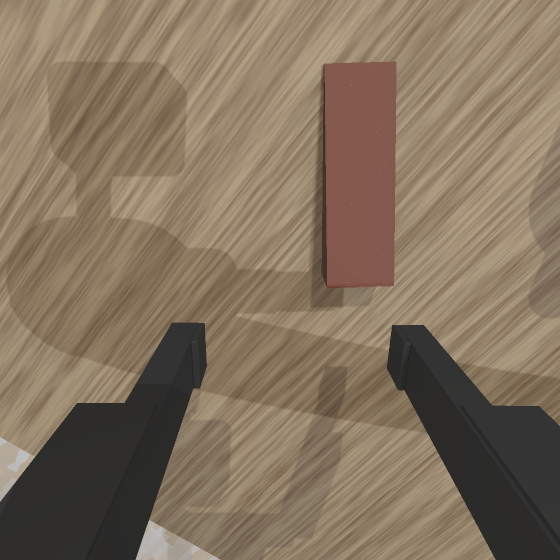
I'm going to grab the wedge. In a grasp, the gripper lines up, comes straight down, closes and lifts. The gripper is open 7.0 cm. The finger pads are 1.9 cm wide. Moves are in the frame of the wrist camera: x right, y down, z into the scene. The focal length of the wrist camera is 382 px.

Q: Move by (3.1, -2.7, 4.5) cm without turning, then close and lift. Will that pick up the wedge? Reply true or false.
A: true

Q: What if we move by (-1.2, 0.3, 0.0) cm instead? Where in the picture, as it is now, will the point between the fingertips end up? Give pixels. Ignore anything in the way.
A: (267, 353)

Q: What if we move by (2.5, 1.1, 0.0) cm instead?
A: (364, 374)

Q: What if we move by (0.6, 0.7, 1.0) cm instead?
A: (312, 359)

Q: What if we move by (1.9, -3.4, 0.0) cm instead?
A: (346, 258)
